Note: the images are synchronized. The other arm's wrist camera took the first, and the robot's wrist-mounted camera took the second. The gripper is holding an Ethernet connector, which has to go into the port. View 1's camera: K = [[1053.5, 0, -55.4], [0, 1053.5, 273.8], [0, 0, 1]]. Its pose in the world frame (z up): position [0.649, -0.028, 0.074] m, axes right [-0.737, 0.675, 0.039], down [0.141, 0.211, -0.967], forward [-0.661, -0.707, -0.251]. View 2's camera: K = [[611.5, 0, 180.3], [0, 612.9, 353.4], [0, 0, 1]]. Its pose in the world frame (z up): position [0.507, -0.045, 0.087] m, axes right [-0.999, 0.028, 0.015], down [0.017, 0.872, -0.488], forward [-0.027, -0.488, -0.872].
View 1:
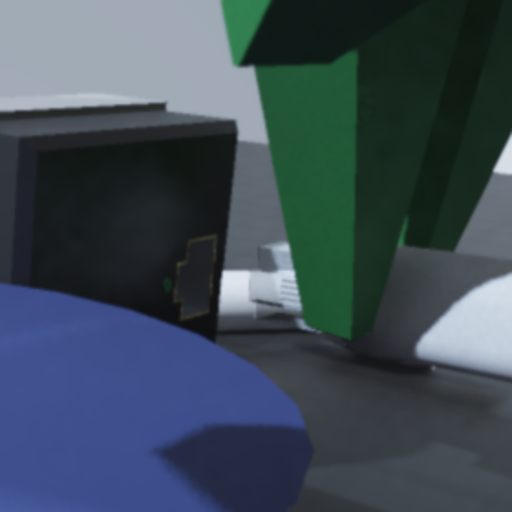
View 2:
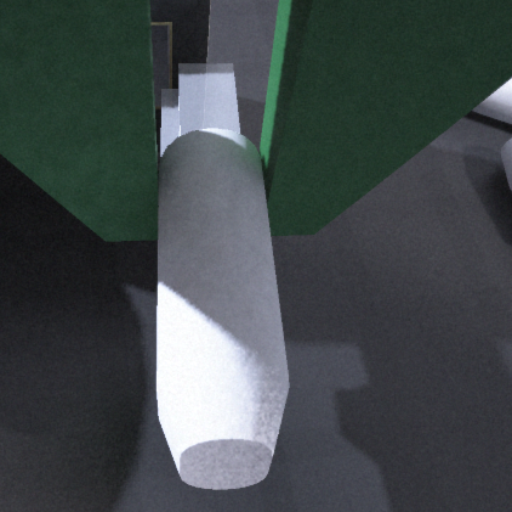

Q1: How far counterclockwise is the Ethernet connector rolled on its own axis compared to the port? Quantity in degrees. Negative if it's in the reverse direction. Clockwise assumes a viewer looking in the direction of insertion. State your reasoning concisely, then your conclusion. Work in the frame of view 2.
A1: Across its leading end, its midline runs from [170, 105] to [238, 104]
Matched to the port, that would run from [170, 104] to [238, 105]
So it's rolled about 1° counterclockwise
=> 1

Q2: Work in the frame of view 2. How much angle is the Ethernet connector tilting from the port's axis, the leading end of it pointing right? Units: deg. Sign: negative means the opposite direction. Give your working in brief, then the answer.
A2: Leading end at [204, 105]
30 mm back along its center line: [214, 285]
If it were straight, that would be at [217, 297]
The difference has a component of 3.8 px left
At about 9.63 px/mm, that's 3.8 / 9.63 = 0.4 mm
Its back end leans asin(0.4 / 30) = 1° that way, so its leading end points right
=> 1

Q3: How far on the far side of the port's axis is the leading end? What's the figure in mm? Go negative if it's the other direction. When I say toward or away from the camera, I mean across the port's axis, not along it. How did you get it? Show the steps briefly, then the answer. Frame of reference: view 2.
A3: View 2: leading end at [204, 105], port at [142, 68]
View 1: leading end at [267, 279], port at [198, 277]
Let g be the gap along the axis, d the offset away from view 2's camera, and s the offset to the right in view 2
s ≈ 8.0 mm
In view 2 it looks 4.1 mm out along the axis: 0.58 g + 0.81 d - 0.06 s = 4.1
In view 1 it looks 10.4 mm out along the axis: 0.85 g + 0.16 d + 0.5 s = 10.4
Solving: g = 7.5 mm, d = 0.3 mm
=> 0.3

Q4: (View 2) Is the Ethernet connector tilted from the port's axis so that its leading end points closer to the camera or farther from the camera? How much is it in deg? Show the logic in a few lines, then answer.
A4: Leading end at [204, 105]
30 mm back along its center line: [214, 285]
If it were straight, that would be at [217, 297]
The difference has a component of 11.6 px closer to the camera
At about 5.57 px/mm, that's 11.6 / 5.57 = 2.1 mm
Its back end leans asin(2.1 / 30) = 4° that way, so its leading end points farther from the camera
=> 4° farther

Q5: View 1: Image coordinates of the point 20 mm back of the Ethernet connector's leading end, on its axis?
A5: [390, 300]

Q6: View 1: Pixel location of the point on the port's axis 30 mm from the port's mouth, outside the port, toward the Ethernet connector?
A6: [381, 323]

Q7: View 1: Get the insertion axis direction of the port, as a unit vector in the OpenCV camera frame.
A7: [-0.67, -0.21, 0.71]

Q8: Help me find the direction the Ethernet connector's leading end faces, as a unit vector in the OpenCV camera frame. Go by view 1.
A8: [-0.66, -0.15, 0.73]

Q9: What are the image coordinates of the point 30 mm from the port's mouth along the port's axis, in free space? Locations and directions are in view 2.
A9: [142, 243]

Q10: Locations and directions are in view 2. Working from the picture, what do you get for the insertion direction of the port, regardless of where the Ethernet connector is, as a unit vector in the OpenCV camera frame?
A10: [-0.03, -0.87, 0.49]

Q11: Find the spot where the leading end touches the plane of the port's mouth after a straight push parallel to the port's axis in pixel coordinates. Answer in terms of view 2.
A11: [201, 67]

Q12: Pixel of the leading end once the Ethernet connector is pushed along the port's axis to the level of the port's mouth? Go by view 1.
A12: [226, 270]

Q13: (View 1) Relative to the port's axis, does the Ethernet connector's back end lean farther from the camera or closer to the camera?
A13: closer

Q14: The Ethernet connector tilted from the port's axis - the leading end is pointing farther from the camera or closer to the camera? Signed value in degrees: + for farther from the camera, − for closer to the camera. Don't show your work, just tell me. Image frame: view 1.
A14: 2
